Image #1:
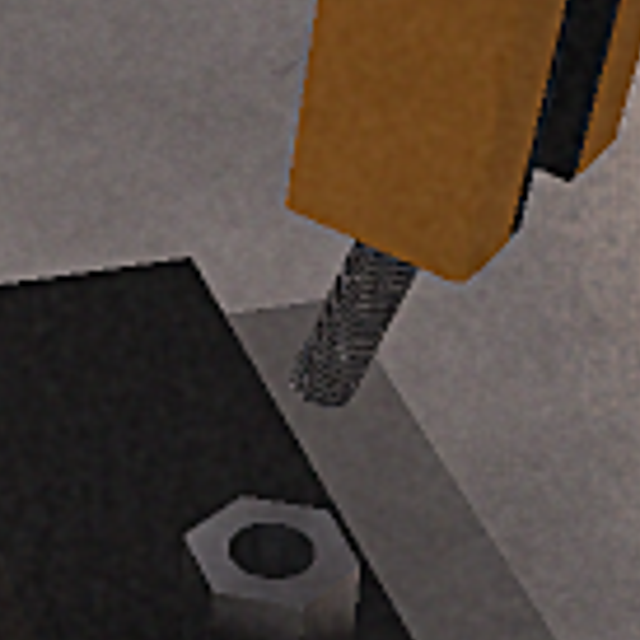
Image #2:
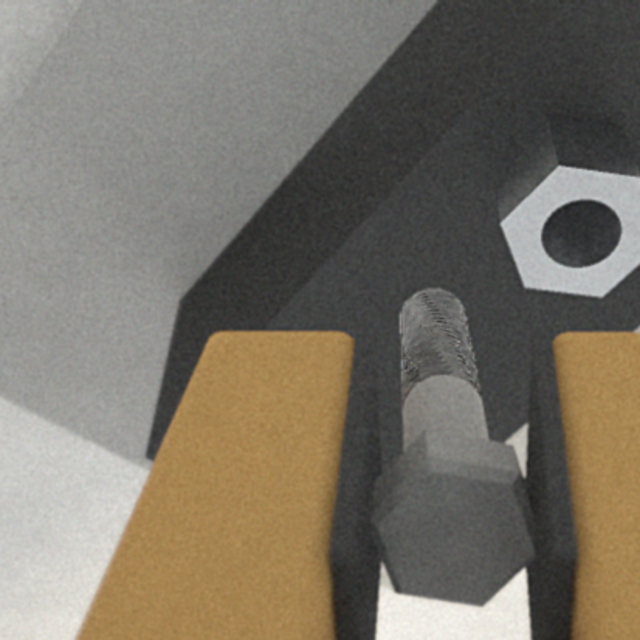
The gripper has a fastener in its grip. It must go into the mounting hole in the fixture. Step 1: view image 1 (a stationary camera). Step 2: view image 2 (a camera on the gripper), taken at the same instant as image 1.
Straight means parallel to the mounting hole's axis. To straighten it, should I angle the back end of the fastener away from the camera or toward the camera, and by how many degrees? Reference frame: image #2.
Away from the camera, 17 degrees
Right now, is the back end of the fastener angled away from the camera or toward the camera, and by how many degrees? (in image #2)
Toward the camera, 17 degrees
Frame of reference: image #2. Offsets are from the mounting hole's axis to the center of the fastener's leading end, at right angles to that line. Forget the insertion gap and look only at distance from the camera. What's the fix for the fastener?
Move it toward the camera.
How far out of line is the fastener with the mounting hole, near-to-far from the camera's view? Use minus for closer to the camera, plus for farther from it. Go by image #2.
+1 mm
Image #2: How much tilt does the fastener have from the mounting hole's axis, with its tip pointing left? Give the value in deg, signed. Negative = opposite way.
+3
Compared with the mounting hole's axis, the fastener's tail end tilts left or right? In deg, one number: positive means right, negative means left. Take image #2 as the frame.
+3
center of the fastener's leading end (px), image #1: [321, 385]
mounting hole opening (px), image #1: [271, 550]
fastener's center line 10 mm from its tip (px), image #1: [360, 307]
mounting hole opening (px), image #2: [581, 234]
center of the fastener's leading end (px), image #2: [433, 318]
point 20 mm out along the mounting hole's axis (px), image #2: [616, 372]
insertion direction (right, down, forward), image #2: [-0.06, -0.64, 0.77]
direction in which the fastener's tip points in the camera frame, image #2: [-0.06, -0.38, 0.92]
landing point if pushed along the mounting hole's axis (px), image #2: [430, 270]
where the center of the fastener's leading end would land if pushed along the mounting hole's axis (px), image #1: [314, 452]
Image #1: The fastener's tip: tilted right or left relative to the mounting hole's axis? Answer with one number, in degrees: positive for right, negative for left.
-16
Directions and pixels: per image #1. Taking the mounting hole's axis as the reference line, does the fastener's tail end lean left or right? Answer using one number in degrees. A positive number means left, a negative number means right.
-16
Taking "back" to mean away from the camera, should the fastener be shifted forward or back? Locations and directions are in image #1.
forward
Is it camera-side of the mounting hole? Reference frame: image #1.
No.
